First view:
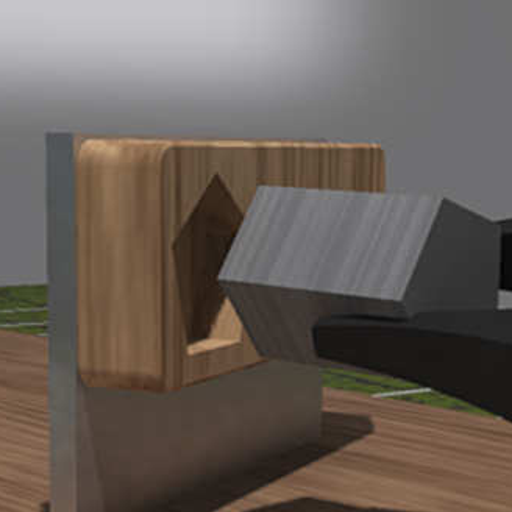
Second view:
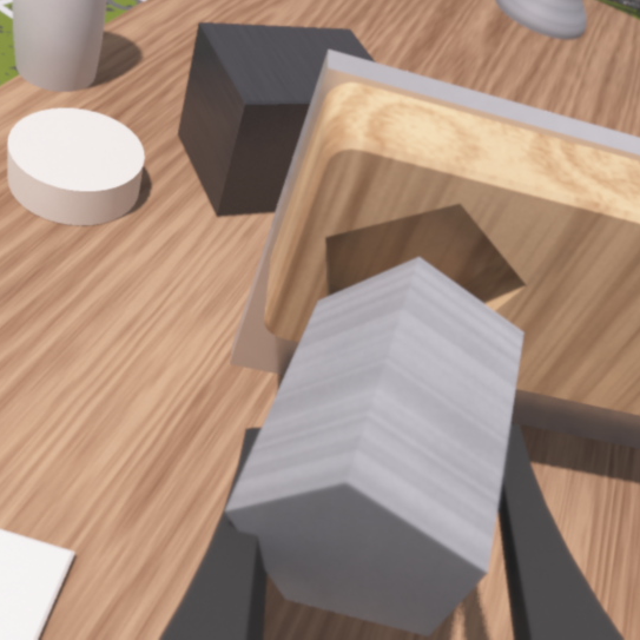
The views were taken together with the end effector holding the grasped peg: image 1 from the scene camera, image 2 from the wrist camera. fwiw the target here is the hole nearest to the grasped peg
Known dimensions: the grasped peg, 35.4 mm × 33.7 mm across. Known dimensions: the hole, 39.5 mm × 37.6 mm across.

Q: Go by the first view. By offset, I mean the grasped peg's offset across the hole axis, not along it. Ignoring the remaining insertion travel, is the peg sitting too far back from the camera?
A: No.
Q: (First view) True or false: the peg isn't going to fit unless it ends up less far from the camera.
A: False
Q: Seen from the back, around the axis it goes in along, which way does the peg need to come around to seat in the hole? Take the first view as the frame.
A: Clockwise
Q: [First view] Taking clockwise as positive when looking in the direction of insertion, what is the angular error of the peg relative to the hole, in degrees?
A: -20°
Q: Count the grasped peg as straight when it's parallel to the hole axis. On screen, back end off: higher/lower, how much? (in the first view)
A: Lower, 3°
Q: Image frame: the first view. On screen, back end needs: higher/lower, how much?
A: Higher, 3°
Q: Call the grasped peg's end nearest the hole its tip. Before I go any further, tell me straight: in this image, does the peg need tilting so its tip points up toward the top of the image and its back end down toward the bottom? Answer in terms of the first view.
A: No
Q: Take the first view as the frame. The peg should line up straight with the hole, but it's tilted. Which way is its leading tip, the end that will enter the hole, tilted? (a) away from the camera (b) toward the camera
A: a
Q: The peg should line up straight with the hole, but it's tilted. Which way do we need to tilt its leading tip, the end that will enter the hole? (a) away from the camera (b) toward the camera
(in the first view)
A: b
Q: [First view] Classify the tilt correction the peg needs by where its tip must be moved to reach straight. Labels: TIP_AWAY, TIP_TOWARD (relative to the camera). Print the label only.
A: TIP_TOWARD
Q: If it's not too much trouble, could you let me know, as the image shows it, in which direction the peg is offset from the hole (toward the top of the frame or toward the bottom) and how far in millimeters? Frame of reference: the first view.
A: Toward the top of the frame, 0.8 mm
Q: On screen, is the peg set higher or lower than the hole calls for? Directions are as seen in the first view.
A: higher
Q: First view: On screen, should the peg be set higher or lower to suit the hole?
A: lower
